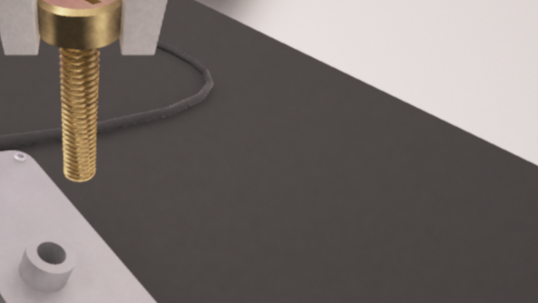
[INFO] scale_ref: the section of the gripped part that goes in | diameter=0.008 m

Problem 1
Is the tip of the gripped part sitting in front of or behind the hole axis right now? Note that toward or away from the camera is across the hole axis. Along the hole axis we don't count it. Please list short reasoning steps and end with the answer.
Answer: Leading end at (79, 172), hole at (51, 252)
Gap along the axis ≈ 23.2 mm
Pushed straight in, it lands at (54, 236)
Its miss has a component of 15.9 px away from the viewer
Scale that way ≈ 2.45 px/mm
Offset = 15.9 / 2.45 = 6.5 mm
Answer: Behind
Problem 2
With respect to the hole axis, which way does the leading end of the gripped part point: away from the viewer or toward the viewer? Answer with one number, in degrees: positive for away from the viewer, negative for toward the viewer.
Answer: 9
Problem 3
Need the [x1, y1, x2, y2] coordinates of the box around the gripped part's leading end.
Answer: [64, 162, 95, 182]
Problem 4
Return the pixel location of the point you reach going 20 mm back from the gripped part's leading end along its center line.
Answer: (79, 99)
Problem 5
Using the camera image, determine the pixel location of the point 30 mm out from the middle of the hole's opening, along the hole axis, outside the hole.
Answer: (87, 164)
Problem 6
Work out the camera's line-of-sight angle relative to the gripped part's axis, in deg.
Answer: 50 deg
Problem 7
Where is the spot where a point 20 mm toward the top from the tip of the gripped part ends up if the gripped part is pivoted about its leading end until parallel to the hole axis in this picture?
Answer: (108, 99)
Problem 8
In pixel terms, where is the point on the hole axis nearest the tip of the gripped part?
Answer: (77, 188)
